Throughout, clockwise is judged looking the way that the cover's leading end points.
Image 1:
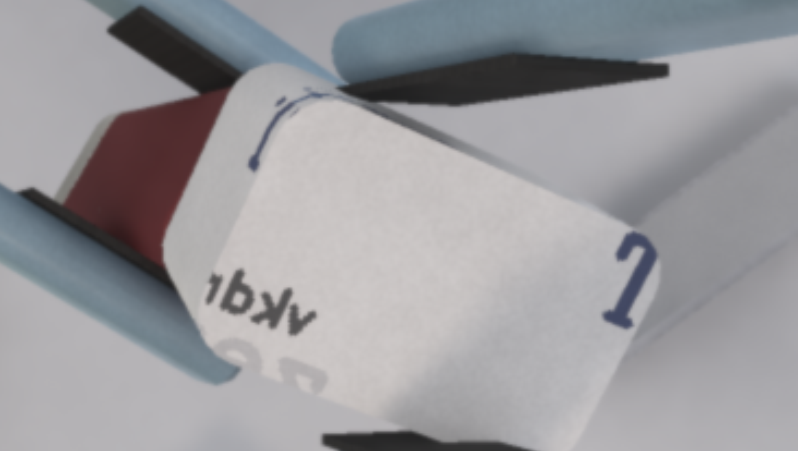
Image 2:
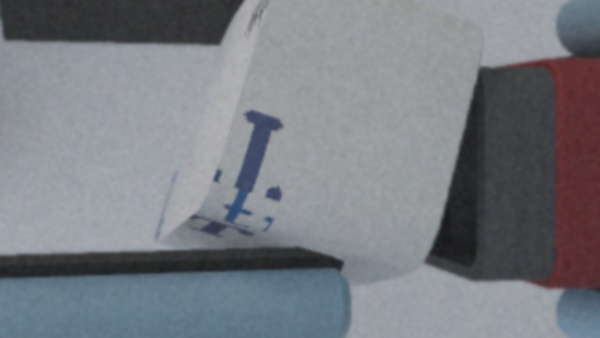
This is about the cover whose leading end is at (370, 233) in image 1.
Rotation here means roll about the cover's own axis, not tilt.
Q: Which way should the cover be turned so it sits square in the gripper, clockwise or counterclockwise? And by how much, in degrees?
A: Counterclockwise, 21°
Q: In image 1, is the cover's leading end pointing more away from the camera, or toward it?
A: Away
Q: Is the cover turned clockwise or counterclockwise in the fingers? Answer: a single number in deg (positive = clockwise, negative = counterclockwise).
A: 21
